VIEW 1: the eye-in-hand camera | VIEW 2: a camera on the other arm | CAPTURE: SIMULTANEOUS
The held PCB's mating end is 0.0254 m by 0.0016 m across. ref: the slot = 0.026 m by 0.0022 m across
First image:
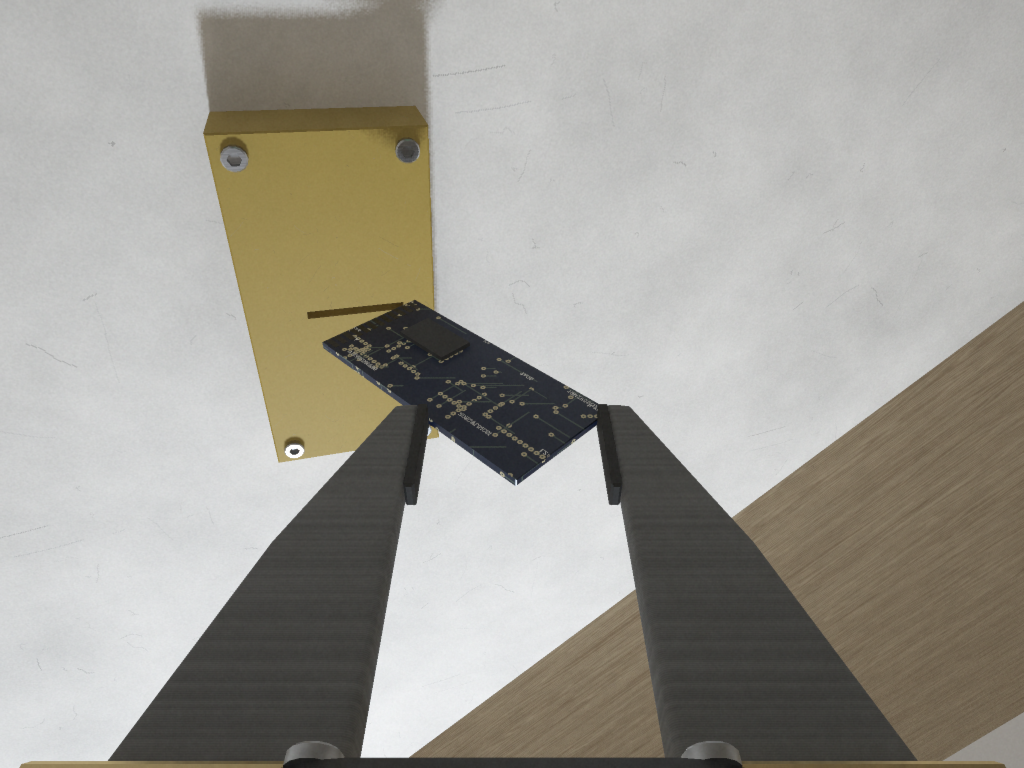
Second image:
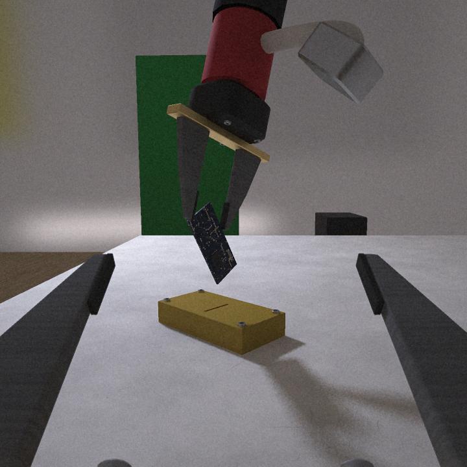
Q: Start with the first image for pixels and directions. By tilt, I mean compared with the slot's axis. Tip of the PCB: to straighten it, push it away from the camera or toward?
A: Away
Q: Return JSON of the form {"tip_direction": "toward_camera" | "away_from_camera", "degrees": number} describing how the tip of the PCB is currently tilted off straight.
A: {"tip_direction": "toward_camera", "degrees": 2}
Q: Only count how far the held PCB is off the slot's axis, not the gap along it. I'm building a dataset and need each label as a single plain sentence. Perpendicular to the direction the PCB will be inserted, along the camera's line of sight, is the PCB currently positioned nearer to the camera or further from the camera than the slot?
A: It is positioned nearer to the camera.
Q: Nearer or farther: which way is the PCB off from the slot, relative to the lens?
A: Nearer
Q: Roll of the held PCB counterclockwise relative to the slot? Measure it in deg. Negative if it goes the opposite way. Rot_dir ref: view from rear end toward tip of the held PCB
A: +2
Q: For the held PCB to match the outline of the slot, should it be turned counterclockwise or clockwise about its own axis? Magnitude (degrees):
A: Clockwise, 2°
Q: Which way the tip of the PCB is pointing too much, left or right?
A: It points too much to the left.
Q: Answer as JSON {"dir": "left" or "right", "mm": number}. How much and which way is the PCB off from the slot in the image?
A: {"dir": "right", "mm": 2.8}
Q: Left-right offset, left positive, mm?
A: -2.8 mm
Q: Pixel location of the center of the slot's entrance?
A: [356, 310]
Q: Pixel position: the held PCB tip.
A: [370, 322]
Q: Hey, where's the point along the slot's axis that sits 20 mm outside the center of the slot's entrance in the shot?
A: [364, 349]
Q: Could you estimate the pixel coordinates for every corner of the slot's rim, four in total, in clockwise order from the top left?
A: [306, 312], [403, 301], [403, 308], [307, 319]
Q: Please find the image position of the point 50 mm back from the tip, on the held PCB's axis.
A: [532, 424]
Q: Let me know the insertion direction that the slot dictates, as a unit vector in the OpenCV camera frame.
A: [-0.28, -0.57, 0.77]
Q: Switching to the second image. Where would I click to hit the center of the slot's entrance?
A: [216, 307]
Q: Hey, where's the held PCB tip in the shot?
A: [227, 274]
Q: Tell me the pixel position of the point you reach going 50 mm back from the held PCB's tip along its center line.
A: [203, 220]
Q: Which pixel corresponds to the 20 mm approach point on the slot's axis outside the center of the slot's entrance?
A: [216, 283]
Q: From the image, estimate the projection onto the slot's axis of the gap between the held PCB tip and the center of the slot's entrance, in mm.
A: 30.5 mm
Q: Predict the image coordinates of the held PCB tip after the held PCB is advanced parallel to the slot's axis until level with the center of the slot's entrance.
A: [227, 311]
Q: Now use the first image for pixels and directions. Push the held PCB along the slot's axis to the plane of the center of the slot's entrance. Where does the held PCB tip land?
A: [357, 263]
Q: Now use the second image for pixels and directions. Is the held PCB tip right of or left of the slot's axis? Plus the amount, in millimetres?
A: Right, 8.5 mm
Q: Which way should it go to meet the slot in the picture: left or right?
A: Left
